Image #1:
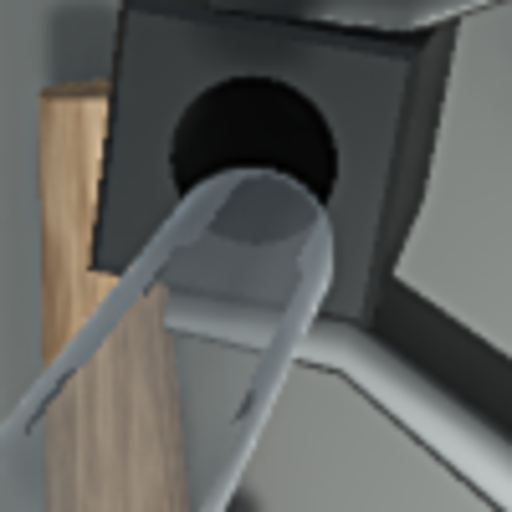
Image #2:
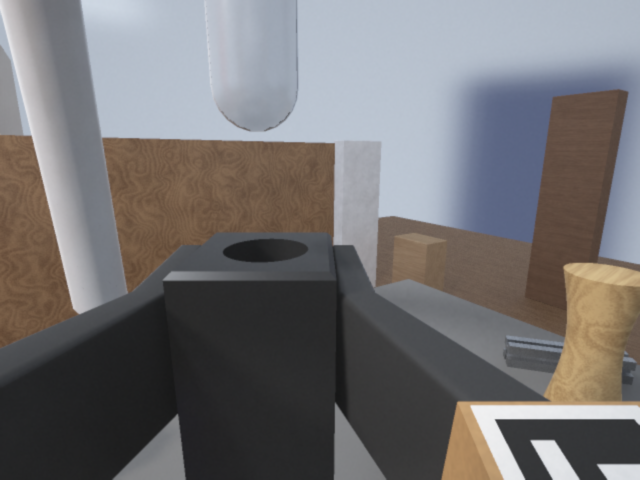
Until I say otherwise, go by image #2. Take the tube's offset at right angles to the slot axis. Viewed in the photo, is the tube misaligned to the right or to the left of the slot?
Left
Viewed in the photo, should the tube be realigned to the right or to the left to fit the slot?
Right
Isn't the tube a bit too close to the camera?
Yes
